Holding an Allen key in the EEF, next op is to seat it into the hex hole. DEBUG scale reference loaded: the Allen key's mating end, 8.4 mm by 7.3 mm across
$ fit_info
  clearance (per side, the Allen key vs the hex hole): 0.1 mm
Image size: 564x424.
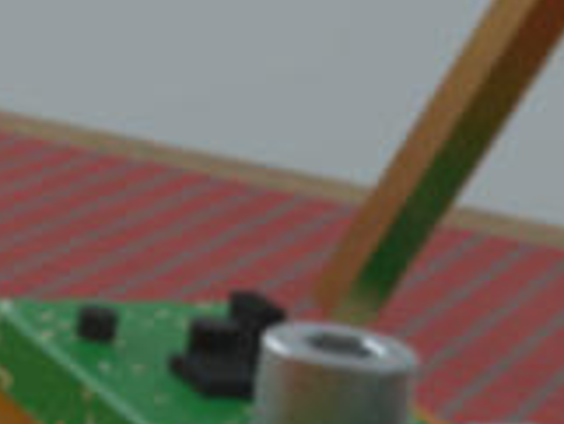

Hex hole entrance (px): [341, 344]
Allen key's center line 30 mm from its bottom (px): [477, 98]
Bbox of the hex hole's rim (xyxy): [303, 333, 380, 356]
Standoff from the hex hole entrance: 4.1 mm
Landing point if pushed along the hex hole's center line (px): [337, 342]
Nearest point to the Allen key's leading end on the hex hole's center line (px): [347, 308]

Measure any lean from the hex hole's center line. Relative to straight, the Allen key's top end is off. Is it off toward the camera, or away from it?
toward

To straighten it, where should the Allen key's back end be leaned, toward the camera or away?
It should be leaned away from the camera.

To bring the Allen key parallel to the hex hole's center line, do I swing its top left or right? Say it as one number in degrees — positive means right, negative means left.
-19
